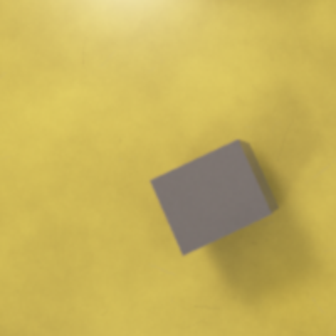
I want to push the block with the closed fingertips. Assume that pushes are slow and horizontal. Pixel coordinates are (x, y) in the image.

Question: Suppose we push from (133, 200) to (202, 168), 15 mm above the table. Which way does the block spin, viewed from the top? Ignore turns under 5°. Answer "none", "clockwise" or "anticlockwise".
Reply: clockwise
